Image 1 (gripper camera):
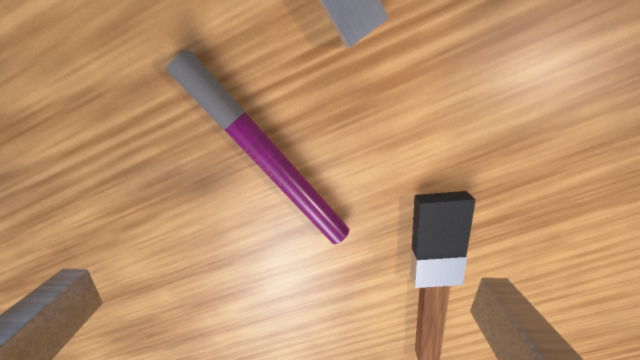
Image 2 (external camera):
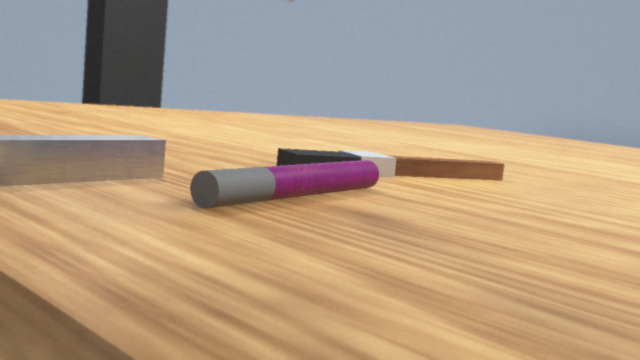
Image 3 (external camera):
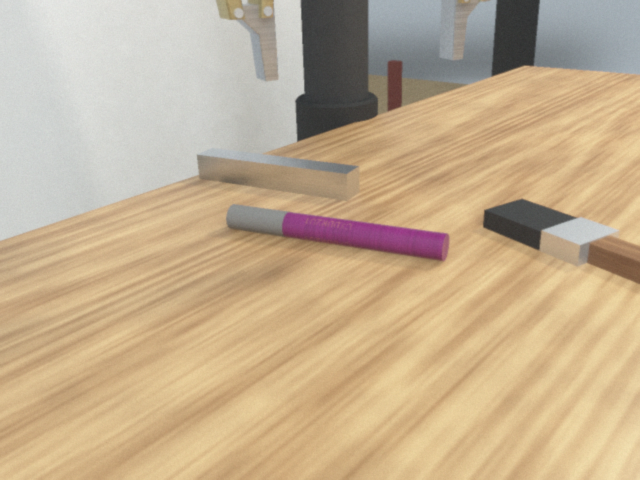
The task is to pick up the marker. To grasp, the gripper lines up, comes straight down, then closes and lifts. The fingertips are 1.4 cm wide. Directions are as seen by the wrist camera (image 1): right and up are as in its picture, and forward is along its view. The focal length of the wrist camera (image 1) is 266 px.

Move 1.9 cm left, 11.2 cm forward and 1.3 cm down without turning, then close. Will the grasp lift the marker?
No.
